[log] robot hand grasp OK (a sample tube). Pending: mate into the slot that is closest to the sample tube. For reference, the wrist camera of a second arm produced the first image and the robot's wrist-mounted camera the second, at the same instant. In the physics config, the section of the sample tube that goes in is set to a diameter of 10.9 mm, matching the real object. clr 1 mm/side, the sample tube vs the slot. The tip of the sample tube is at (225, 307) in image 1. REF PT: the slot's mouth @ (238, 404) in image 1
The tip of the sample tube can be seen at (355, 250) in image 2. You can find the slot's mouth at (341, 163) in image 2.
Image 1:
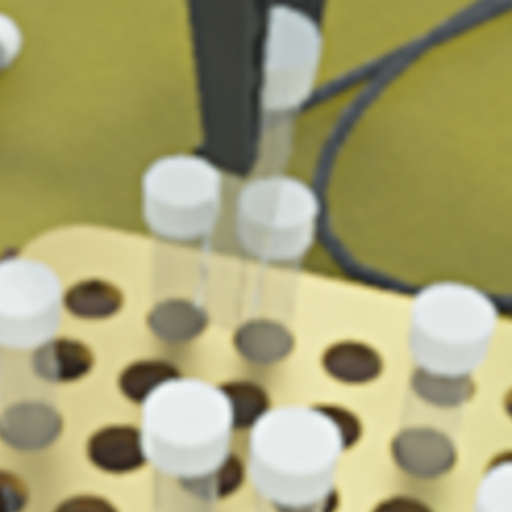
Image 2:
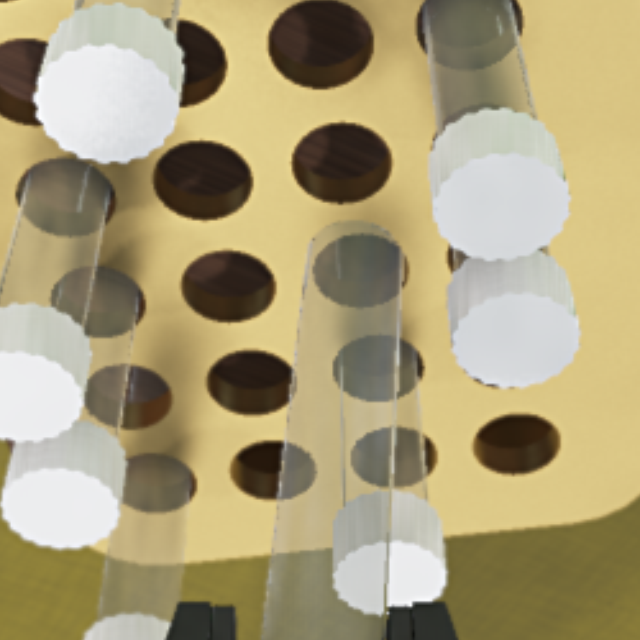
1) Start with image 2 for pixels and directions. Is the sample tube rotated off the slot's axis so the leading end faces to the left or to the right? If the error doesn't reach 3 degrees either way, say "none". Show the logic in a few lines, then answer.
Leading end at (355, 250)
30 mm back along its center line: (337, 474)
If it were straight, that would be at (363, 451)
The difference has a component of 27.0 px to the left
At about 10.37 px/mm, that's 27.0 / 10.37 = 2.6 mm
Its rear end leans asin(2.6 / 30) = 5° that way, so its leading end points to the right
=> right
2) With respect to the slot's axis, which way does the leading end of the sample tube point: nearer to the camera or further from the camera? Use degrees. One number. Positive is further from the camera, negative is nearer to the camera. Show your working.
If it were straight, the sample tube would be seen about 40° from end-on
It's seen about 46° from end-on
Its rear end leans 46 - 40 = 6° further from the camera, so its leading end points nearer to the camera
=> -6
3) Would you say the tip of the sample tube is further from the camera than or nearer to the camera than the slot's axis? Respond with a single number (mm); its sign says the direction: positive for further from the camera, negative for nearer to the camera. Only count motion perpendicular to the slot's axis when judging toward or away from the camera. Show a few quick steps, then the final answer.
Image 2: leading end at (355, 250), slot at (341, 163)
Image 1: leading end at (225, 307), slot at (238, 404)
Let g be the gap along the axis, d the offset away from image 2's camera, and s the offset to the right in image 2
s ≈ 1.3 mm
In image 2 it looks 9.8 mm out along the axis: 0.59 g + 0.81 d = 9.8
In image 1 it looks 17.3 mm out along the axis: 0.67 g - 0.25 d + 0.7 s = 17.3
Solving: g = 22.8 mm, d = -4.5 mm
=> -4.5
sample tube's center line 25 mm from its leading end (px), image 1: (242, 215)
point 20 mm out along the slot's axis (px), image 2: (344, 265)
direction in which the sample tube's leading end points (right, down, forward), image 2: [0.08, -0.63, 0.77]
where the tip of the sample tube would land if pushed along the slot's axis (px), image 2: (350, 135)
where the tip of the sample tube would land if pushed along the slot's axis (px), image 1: (219, 392)
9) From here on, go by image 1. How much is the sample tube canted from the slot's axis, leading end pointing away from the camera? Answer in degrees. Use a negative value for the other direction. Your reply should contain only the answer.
7
